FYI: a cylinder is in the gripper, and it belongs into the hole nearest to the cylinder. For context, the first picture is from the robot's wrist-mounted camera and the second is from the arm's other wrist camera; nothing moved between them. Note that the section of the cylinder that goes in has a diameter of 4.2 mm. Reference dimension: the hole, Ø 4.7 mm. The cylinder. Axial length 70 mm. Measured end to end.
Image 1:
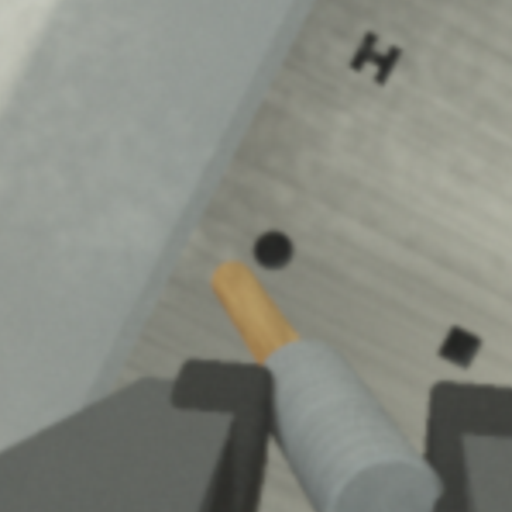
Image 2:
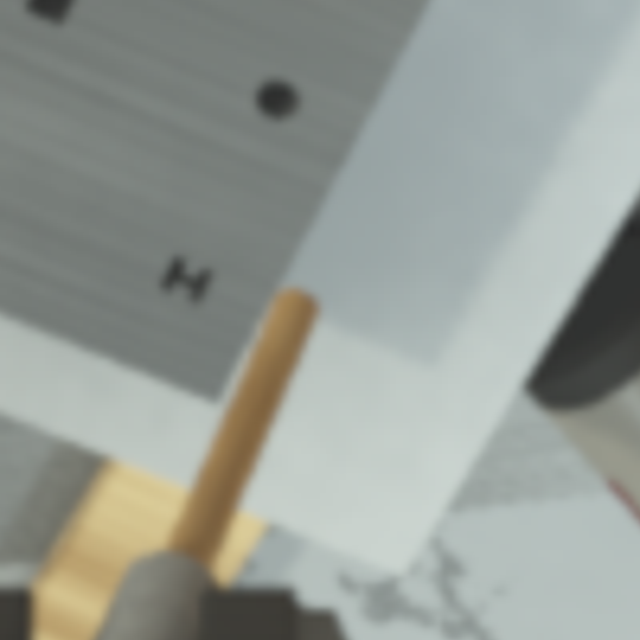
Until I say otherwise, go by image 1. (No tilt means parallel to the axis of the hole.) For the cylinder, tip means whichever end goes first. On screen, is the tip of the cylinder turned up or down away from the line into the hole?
up
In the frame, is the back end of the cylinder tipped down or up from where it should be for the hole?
down
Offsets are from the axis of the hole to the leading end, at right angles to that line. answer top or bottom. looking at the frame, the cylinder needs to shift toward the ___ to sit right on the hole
bottom
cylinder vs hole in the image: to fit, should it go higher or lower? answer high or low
low
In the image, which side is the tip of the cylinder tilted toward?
Left
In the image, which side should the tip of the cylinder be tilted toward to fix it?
Right
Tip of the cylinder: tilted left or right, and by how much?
Left by 7°
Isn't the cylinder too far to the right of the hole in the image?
No
